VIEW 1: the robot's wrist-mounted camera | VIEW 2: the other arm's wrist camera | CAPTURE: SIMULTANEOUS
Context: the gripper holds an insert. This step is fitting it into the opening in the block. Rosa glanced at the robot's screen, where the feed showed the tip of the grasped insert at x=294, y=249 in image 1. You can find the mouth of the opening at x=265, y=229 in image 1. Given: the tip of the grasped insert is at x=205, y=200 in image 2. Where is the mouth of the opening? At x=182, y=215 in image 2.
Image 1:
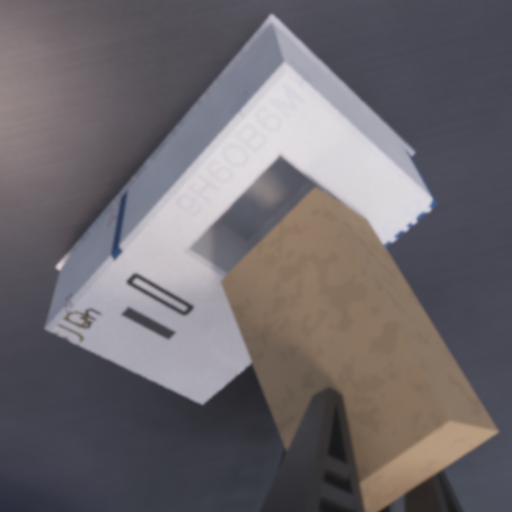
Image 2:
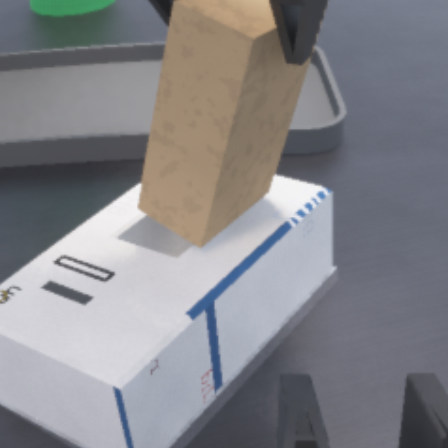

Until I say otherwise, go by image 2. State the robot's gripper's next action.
Swing the insert's rear end 15° to the left and 11° further from the camera, pivoting on its leading end. Shift the insert 6.6 mm to the left and 2.3 mm further from the camera. Then slide it straight in.
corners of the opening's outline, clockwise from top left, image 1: x=280, y=156, x=343, y=207, x=252, y=291, x=188, y=251
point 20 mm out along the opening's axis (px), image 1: x=273, y=280
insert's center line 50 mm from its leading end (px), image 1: x=384, y=428
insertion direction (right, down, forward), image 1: [-0.13, -0.65, 0.75]
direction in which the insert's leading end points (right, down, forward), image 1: [-0.36, -0.75, 0.55]
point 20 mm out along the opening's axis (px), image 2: x=174, y=150
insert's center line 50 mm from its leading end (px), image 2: x=245, y=37
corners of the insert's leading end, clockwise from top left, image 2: x=136, y=208, x=209, y=157, x=269, y=192, x=200, y=248
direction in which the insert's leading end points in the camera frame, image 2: [-0.19, 0.64, 0.75]
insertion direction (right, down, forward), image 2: [0.09, 0.76, 0.64]
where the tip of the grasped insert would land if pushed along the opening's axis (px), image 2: x=207, y=216
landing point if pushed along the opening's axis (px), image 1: x=291, y=237
